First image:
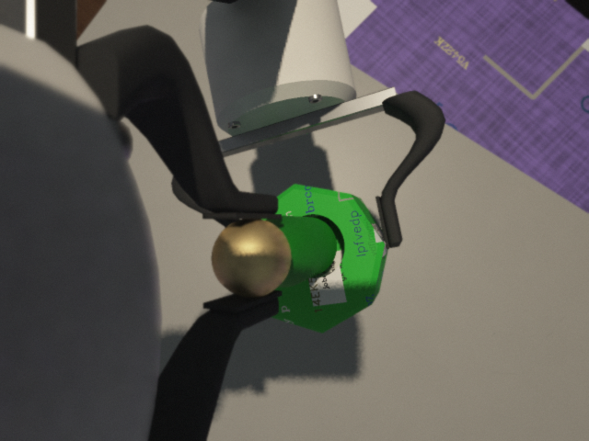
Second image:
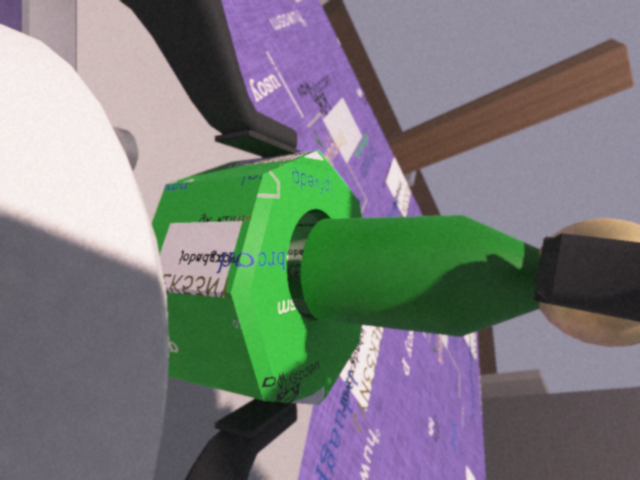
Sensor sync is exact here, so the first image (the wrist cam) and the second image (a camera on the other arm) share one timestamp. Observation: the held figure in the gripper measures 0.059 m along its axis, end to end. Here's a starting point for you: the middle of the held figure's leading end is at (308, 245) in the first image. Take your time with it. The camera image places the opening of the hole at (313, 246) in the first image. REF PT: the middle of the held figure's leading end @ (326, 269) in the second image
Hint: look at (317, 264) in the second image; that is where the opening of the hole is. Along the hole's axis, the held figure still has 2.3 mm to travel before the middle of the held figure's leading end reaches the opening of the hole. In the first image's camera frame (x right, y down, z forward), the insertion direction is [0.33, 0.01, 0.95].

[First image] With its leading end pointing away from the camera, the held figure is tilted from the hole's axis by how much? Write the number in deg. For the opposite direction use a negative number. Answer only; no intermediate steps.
-0.2
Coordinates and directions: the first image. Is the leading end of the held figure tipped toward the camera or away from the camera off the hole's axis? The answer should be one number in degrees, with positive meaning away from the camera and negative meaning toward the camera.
-0.2
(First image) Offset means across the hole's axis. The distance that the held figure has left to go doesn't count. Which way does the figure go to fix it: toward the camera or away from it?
Toward the camera, 1.0 mm.
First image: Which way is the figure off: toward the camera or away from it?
Away from the camera, 1.0 mm.
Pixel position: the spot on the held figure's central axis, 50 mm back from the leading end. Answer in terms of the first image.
(250, 257)
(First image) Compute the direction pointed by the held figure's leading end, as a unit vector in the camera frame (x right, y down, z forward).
[0.33, 0.01, 0.94]
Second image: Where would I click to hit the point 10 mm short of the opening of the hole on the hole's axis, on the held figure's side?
(358, 265)
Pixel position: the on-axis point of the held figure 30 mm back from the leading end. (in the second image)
(471, 275)
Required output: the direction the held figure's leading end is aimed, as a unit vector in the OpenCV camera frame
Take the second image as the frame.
[-0.87, 0.00, 0.49]
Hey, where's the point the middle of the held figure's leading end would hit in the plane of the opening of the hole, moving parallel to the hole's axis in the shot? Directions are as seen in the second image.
(316, 268)
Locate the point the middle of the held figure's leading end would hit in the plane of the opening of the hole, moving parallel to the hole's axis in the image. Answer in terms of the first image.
(310, 245)
